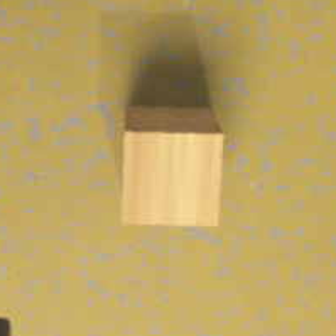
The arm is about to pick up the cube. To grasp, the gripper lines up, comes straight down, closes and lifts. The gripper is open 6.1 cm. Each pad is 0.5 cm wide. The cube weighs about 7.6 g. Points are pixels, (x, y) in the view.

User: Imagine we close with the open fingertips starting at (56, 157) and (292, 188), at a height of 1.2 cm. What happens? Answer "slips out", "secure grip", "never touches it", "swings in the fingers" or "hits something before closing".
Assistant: secure grip
